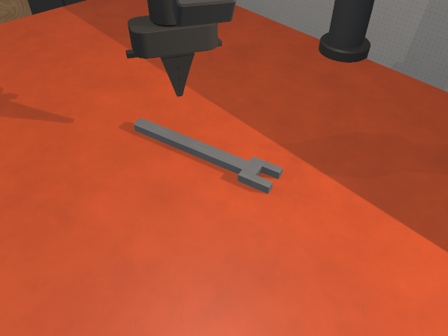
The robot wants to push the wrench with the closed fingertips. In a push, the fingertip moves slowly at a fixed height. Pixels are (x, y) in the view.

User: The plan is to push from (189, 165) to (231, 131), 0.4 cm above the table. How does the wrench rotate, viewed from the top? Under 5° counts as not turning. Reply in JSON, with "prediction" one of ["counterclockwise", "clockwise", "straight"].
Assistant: {"prediction": "clockwise"}
